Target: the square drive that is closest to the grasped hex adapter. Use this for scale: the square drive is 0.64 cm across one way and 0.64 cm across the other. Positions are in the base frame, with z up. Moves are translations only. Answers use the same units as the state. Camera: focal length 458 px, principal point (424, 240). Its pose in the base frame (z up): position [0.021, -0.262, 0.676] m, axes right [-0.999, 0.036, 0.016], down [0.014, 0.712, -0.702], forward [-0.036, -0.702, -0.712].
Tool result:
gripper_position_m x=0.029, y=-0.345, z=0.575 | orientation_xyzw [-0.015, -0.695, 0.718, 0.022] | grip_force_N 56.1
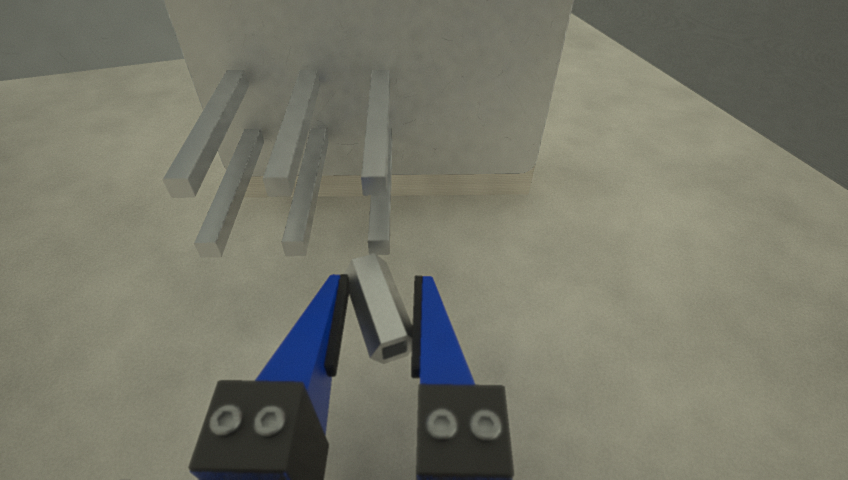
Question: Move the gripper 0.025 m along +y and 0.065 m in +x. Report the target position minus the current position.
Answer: x=0.065, y=0.025, z=0.000
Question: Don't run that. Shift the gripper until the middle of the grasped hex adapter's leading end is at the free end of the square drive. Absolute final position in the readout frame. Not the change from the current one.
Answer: x=0.025, y=-0.351, z=0.577
